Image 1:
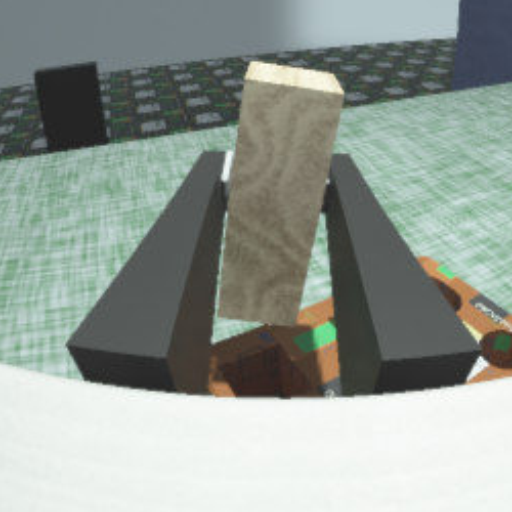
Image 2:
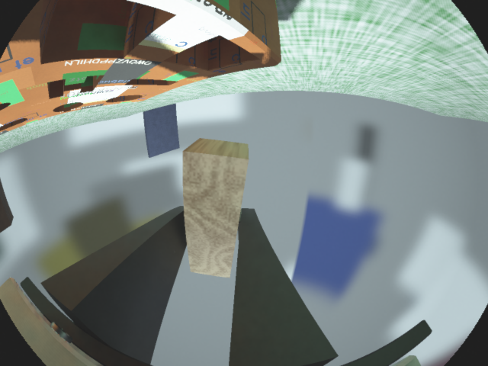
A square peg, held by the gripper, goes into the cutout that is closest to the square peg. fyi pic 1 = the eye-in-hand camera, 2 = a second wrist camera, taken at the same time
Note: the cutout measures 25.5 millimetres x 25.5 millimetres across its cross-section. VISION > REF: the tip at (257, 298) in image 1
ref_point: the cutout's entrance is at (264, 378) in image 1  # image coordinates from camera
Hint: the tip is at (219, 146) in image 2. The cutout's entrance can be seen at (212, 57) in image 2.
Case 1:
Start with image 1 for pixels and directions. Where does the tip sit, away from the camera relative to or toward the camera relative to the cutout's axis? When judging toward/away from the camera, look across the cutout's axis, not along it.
Away

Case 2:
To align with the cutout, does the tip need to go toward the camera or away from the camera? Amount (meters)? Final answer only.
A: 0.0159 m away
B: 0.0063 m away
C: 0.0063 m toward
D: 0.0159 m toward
C

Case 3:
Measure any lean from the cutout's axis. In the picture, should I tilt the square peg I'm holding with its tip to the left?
No

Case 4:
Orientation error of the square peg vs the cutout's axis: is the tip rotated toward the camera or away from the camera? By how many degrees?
3.1° toward

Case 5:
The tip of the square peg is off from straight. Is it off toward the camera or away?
toward

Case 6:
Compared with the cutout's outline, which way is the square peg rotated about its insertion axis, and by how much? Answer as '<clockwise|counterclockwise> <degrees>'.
clockwise 28.3
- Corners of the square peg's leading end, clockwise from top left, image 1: (224, 271), (293, 280), (295, 326), (216, 317)
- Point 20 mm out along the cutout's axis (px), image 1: (261, 343)
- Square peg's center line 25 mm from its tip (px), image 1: (267, 233)
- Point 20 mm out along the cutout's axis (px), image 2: (214, 109)
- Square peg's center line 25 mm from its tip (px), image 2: (215, 198)
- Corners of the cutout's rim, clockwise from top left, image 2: (162, 61), (219, 35), (259, 59), (208, 70)
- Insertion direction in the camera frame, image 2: [-0.03, -0.93, -0.35]
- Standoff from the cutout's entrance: 0.0350 m
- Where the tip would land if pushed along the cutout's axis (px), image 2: (216, 62)
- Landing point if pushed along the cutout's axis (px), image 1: (264, 364)
